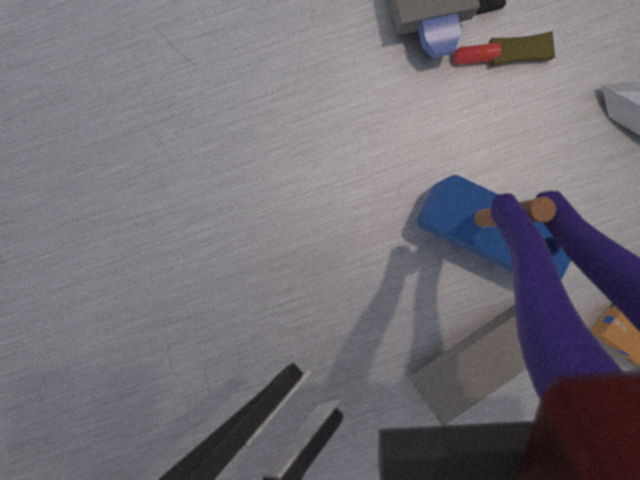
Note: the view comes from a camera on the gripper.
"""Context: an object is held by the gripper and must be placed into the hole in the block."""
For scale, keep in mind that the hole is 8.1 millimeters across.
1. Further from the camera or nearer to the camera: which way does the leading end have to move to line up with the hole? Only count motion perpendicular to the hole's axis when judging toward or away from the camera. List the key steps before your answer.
Leading end at (483, 218), hole at (550, 246)
Gap along the axis ≈ 5.1 mm
Pushed straight in, it lands at (479, 218)
Its miss has a component of 69.7 px nearer to the camera
Scale that way ≈ 2.45 px/mm
Offset = 69.7 / 2.45 = 28.4 mm
Answer: further

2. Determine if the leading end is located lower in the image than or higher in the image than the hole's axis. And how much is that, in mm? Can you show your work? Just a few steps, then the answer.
Leading end at (483, 218), hole at (550, 246)
Gap along the axis ≈ 5.1 mm
Pushed straight in, it lands at (479, 218)
Its miss has a component of 30.4 px toward the top of the picture
Scale that way ≈ 2.43 px/mm
Offset = 30.4 / 2.43 = 12.5 mm
Answer: higher, 12.5 mm

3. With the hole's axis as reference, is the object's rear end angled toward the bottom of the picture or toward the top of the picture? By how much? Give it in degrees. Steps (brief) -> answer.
Leading end at (483, 218)
50 mm back along its center line: (535, 210)
If it were straight, that would be at (535, 211)
The difference has a component of 0.9 px toward the top of the picture
At about 3.32 px/mm, that's 0.9 / 3.32 = 0.3 mm
Its rear end leans asin(0.3 / 50) = 0° that way
Answer: 0 deg

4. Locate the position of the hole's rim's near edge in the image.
(540, 247)

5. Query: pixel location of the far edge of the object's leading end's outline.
(492, 218)

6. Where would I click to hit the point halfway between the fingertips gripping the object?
(523, 202)

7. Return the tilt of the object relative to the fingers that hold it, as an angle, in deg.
35 deg

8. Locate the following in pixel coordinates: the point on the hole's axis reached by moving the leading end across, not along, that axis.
(555, 247)
